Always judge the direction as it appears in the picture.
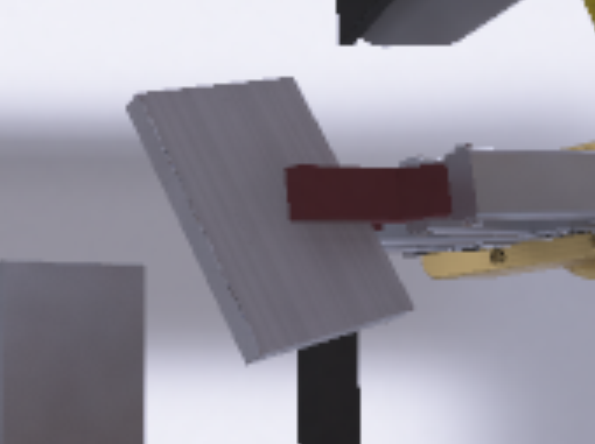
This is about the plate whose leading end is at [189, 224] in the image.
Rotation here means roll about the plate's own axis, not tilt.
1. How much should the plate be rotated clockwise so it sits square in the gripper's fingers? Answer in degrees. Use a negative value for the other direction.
+18
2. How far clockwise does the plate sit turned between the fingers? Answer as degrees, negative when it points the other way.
-18
